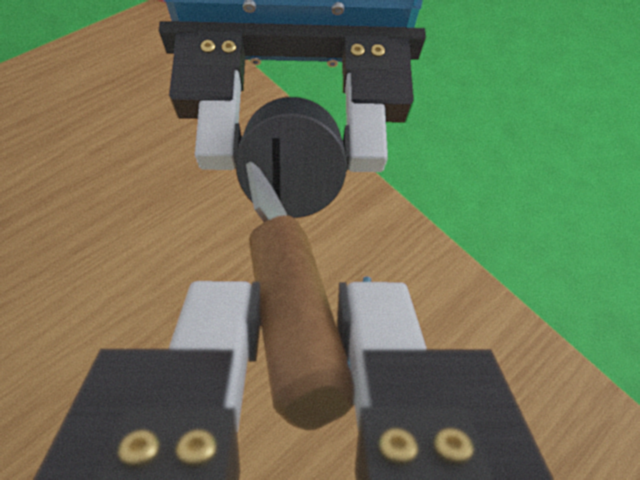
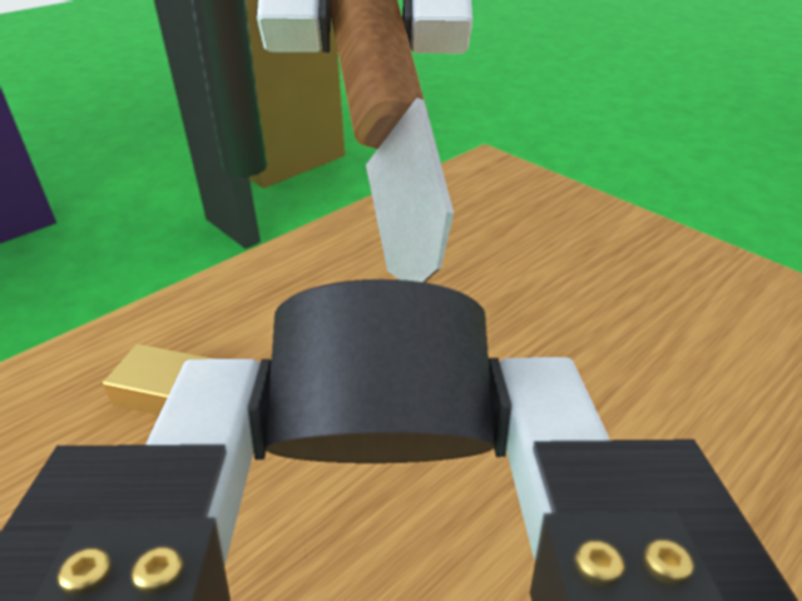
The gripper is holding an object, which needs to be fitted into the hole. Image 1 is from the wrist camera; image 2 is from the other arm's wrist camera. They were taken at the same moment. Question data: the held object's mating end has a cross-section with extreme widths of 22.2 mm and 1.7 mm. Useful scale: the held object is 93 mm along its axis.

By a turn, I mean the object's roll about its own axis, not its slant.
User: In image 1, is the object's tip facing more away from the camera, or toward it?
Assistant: Away
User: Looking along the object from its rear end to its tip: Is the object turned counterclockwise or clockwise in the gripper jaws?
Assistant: Counterclockwise
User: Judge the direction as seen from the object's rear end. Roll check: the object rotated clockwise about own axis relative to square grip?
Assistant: No
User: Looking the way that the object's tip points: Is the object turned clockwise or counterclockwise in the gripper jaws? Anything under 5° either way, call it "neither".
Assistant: Counterclockwise
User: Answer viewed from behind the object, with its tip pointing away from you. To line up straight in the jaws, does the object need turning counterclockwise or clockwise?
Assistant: Clockwise
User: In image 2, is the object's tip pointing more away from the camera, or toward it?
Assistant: Toward
